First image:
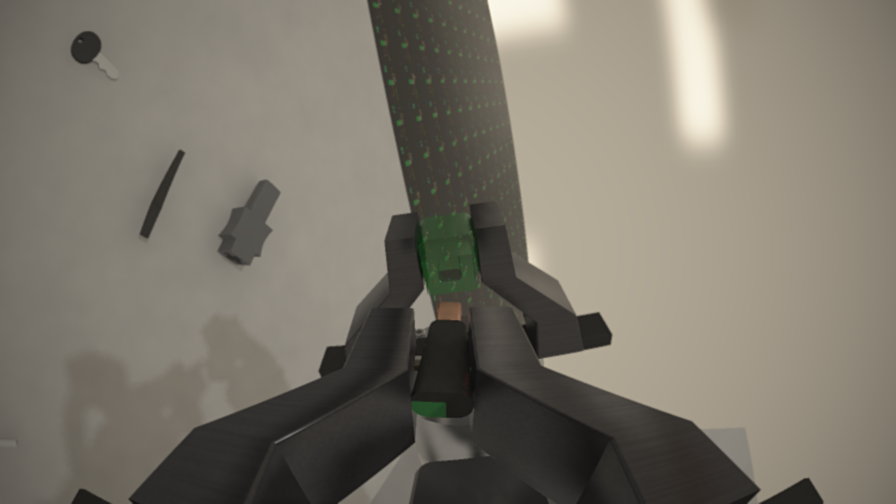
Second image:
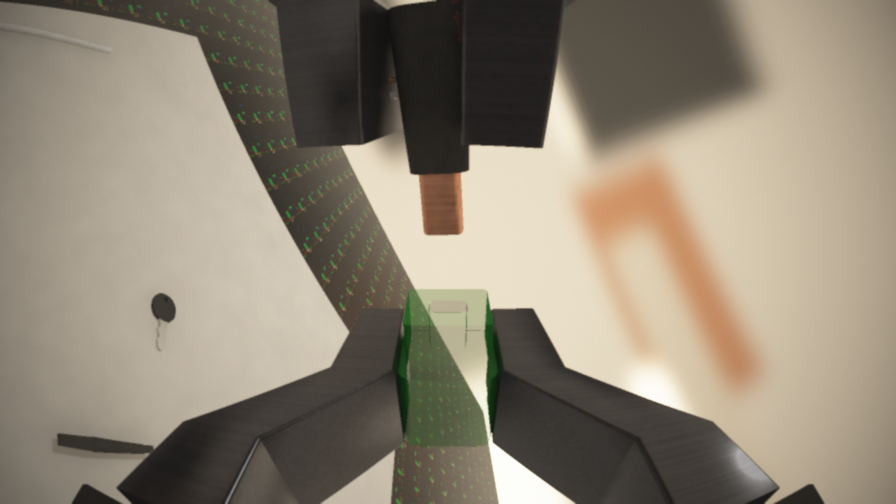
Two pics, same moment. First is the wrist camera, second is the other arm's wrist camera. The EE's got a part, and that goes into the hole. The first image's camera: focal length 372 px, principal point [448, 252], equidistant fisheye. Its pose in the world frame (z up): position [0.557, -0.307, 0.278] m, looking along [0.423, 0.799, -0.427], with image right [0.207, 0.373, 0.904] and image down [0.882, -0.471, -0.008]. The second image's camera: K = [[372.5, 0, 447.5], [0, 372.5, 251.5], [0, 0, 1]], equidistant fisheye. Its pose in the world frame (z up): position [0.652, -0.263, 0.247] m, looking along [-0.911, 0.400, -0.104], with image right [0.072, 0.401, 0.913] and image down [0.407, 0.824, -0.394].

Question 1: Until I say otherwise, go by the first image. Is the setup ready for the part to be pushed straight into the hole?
No. Tilt the part's tail end 4° right, pivoting on its tip. Roll it 8° counterclockwise, as seen from its tail end. Shift the part 1.2 mm to the near side. Then slide it straight in.
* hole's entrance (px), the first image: [449, 275]
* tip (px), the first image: [449, 307]
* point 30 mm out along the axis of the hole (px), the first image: [453, 352]
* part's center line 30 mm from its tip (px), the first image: [441, 404]
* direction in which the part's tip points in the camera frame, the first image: [0.05, -0.41, 0.91]
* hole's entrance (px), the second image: [447, 305]
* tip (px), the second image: [443, 232]
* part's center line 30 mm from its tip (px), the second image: [428, 8]
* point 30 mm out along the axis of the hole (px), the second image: [447, 103]
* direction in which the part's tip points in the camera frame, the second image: [0.06, 0.92, 0.38]
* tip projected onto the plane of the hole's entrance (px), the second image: [444, 310]
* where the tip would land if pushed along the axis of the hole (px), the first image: [448, 279]
